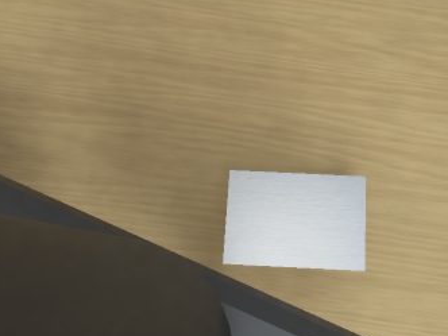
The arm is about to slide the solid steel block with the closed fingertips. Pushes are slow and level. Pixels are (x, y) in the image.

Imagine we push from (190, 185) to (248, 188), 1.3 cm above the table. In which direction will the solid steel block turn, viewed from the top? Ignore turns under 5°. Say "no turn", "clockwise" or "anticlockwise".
clockwise
